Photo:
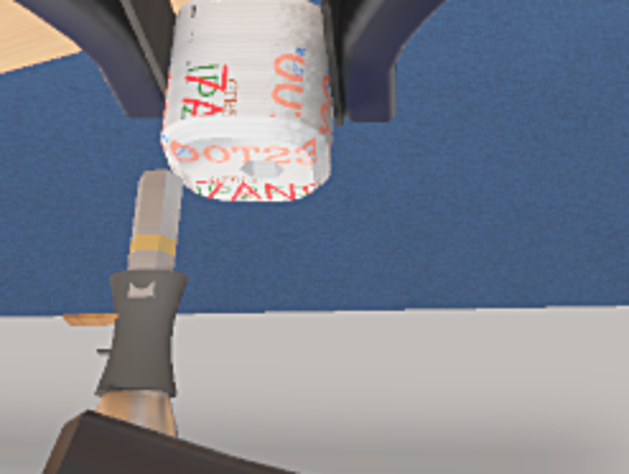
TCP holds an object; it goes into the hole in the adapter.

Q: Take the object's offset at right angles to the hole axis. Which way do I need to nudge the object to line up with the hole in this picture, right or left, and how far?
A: Right, 11.4 mm
